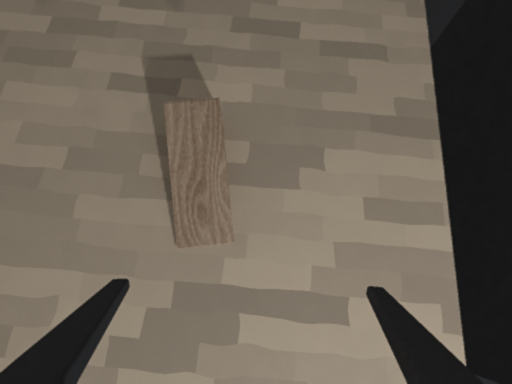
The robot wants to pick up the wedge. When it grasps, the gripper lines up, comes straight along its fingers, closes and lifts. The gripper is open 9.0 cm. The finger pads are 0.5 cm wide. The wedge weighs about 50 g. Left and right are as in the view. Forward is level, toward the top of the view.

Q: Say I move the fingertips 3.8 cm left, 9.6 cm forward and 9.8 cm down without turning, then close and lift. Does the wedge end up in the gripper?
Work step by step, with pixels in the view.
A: Open fingertips: (141, 157) and (258, 161)
Their height above the table: 2.0 cm
Way in: clear.
The fingers overlap it by 0.2 cm from their tips.
They meet a corner or a slope.
That's too steep for friction to hold.
Answer: No
